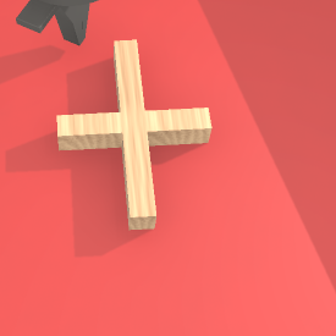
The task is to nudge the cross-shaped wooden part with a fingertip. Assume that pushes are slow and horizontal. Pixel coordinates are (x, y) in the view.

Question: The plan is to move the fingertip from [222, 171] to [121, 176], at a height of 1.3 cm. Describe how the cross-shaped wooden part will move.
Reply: It slides, and turns clockwise by about 20° (seen from above).
